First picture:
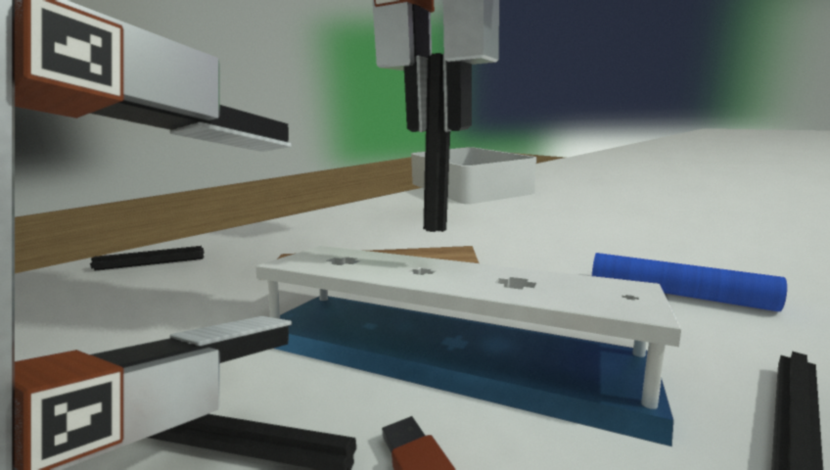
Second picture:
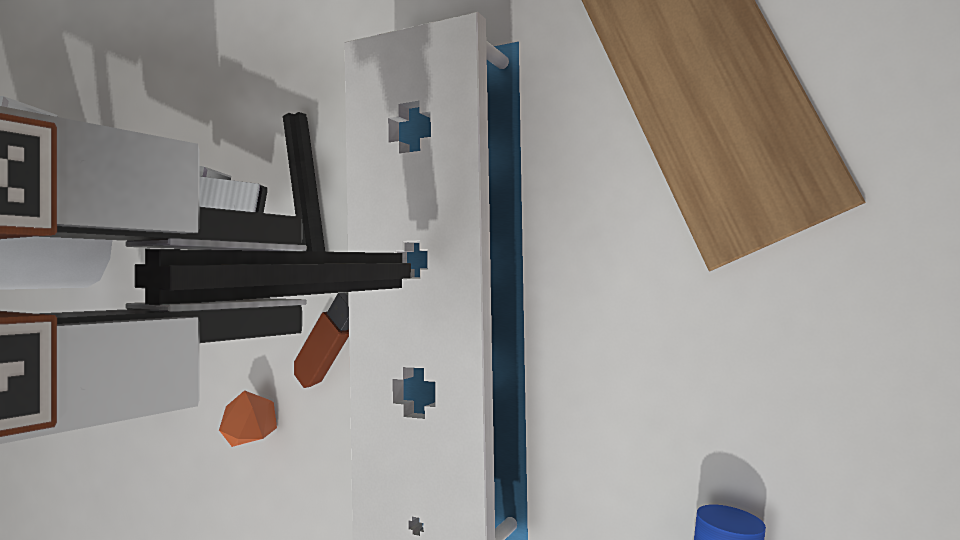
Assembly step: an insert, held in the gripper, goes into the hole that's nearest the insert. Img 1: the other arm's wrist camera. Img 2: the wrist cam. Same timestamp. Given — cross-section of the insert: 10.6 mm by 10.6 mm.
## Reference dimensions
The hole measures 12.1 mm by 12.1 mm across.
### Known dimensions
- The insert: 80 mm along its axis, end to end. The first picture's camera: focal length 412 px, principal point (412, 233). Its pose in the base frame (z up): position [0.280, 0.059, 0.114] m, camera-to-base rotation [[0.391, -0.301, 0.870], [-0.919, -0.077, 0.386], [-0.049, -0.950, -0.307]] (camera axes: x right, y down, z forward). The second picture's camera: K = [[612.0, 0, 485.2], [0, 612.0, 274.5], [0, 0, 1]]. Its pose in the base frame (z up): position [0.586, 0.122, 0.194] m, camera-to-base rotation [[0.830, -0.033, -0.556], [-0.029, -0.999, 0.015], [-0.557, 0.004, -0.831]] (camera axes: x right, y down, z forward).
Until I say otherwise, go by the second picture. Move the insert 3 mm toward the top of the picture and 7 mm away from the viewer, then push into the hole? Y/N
No. Twist the insert 3° anticlockwise, as seen from its back end. Then make that move, and push it straight in.
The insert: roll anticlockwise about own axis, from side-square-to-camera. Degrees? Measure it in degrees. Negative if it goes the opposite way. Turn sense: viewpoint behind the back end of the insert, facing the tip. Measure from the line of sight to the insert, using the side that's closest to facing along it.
-3
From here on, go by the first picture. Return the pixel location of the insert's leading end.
(434, 230)
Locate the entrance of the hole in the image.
(421, 271)
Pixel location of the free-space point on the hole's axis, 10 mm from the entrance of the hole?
(421, 250)
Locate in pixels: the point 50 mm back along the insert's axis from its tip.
(438, 124)
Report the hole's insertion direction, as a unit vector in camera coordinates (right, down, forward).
[-0.01, 0.98, 0.18]
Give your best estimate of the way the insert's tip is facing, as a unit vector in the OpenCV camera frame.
[-0.02, 0.98, 0.21]
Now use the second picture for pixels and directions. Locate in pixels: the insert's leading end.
(396, 270)
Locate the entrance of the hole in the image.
(411, 259)
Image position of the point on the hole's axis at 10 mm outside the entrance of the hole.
(394, 259)
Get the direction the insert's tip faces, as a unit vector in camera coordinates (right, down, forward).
[0.45, -0.02, 0.89]
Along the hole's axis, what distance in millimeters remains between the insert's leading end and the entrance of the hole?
19 mm
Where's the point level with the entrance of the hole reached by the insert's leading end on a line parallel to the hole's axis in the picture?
(429, 270)
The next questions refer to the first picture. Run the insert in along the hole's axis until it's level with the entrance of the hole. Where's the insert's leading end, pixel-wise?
(434, 268)
